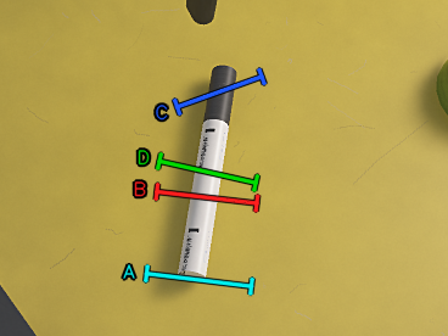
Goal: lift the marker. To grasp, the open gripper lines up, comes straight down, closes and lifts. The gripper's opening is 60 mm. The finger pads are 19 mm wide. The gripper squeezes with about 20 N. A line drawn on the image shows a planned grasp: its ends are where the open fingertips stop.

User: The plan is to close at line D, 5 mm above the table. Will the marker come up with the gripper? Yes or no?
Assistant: No
